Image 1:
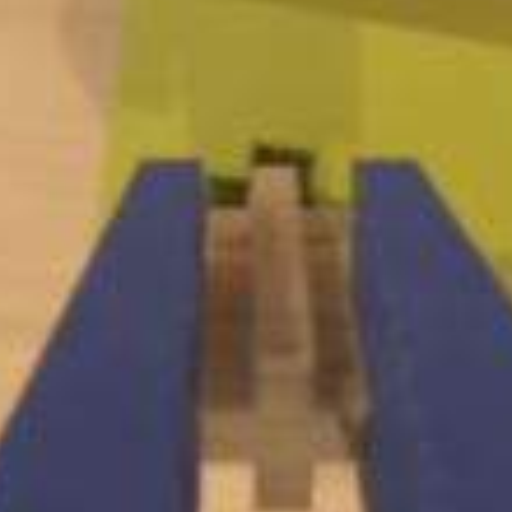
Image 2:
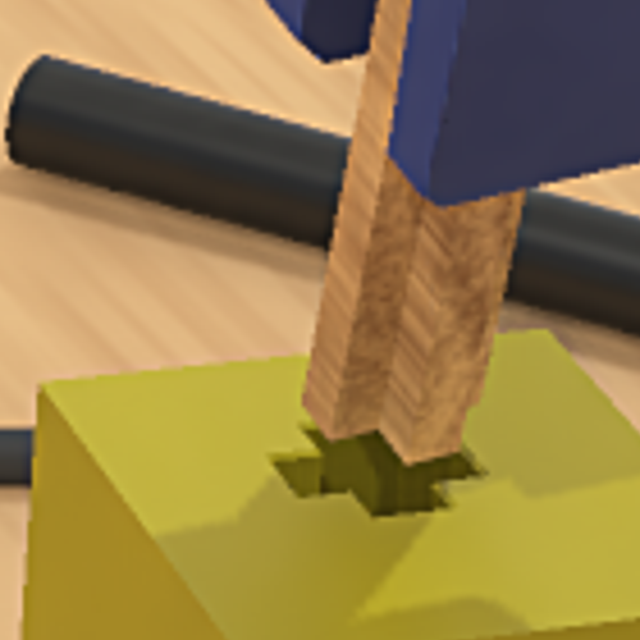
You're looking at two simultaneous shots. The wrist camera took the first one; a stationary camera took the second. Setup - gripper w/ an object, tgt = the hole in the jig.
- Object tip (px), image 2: [389, 409]
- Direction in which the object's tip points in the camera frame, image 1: [0.00, -0.27, 0.96]
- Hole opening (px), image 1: [272, 218]
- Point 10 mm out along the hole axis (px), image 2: [393, 297]

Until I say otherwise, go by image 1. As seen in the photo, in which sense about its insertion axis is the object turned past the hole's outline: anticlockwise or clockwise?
anticlockwise

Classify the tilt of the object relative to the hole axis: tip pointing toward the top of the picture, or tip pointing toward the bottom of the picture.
Up

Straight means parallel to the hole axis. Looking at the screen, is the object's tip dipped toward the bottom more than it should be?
No
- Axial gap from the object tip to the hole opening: 4 mm
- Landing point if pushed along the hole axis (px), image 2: [383, 472]
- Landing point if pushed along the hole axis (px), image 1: [283, 220]
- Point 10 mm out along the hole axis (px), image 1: [241, 244]
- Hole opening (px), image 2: [377, 465]
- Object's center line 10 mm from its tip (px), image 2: [419, 264]
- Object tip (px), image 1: [272, 229]
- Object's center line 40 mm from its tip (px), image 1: [282, 403]

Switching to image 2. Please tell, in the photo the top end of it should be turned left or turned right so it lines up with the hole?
left

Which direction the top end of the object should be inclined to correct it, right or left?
It should be inclined to the left.
